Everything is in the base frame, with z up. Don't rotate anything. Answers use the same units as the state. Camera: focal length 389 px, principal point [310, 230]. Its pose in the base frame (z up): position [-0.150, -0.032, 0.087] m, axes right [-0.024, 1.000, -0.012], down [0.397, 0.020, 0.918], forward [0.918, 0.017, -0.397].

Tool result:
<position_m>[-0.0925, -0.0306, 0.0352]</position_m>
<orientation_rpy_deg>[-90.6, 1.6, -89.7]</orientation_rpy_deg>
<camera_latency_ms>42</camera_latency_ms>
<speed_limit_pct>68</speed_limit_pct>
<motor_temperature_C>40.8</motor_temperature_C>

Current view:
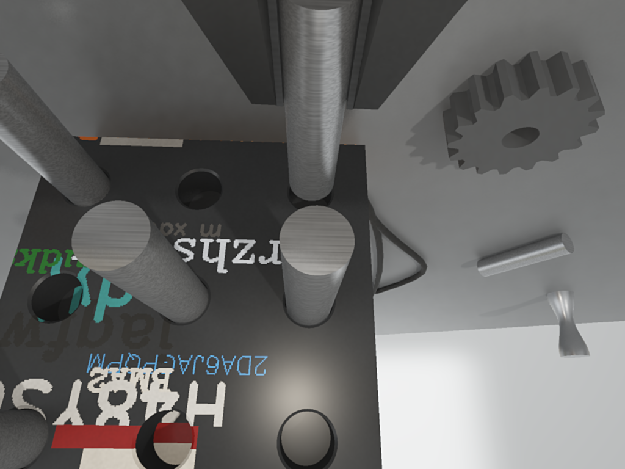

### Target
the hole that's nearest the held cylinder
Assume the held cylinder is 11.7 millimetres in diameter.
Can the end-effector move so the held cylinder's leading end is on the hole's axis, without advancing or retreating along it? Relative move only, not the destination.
[0.0000, 0.0000, -0.0017]
